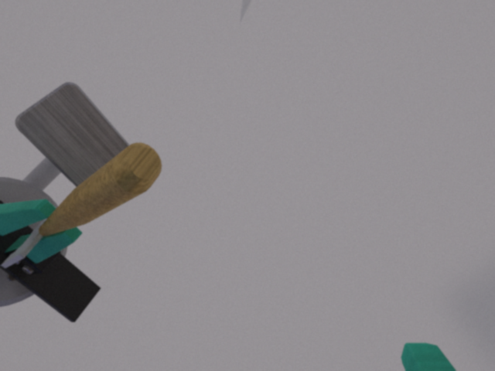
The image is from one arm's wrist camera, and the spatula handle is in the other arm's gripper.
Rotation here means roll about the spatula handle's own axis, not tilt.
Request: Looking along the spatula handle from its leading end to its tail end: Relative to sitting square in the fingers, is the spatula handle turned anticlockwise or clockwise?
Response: Anticlockwise
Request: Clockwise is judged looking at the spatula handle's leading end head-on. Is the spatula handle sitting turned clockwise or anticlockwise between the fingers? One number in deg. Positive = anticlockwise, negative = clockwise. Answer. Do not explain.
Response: 4
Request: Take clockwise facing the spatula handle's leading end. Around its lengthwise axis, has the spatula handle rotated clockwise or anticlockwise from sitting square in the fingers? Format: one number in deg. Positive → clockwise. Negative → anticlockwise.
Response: -4
